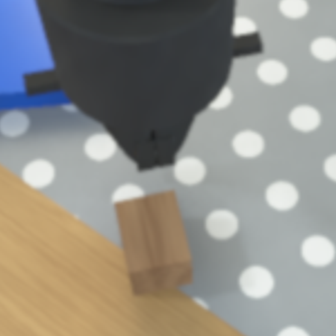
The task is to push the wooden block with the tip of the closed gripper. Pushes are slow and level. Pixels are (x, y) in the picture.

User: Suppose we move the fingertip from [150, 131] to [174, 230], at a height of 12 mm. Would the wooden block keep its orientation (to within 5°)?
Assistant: No.
